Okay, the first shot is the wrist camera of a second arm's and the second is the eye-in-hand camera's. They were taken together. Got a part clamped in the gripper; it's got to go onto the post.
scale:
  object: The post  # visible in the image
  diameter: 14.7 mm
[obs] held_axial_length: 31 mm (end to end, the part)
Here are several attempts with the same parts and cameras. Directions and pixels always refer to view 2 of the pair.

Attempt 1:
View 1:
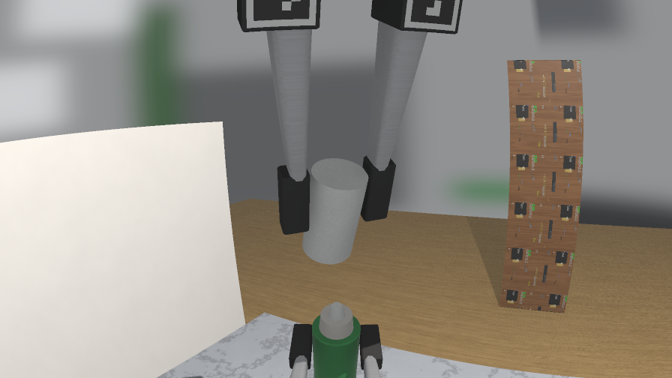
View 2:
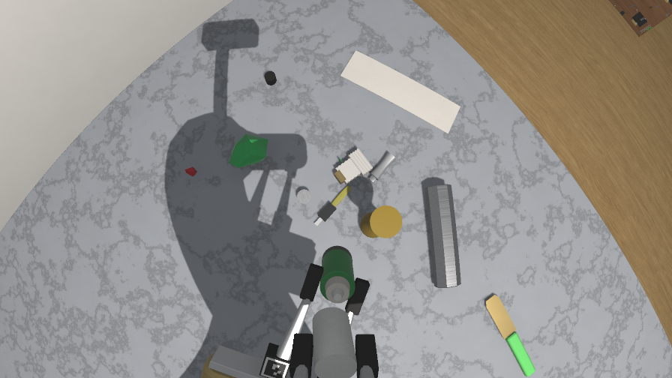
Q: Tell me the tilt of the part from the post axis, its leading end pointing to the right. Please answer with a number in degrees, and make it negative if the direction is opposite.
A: -5
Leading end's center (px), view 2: (330, 321)
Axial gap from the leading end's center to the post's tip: 29 mm

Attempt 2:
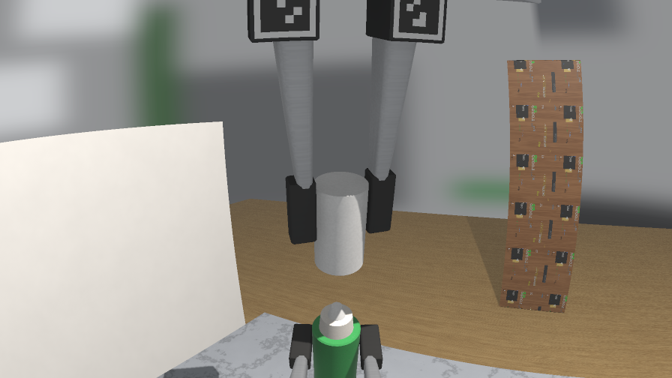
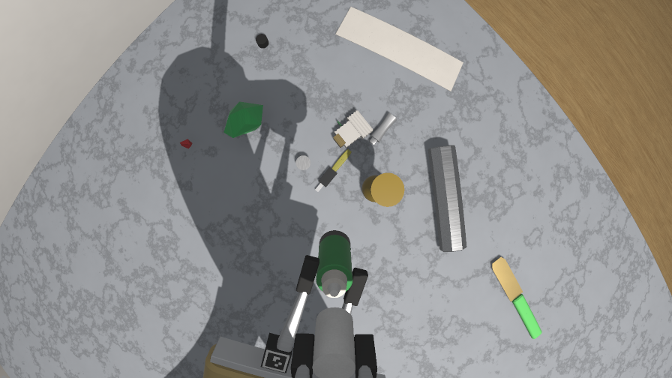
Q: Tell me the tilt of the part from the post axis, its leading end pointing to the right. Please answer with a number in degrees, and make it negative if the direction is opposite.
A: 0
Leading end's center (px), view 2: (334, 321)
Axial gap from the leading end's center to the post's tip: 24 mm
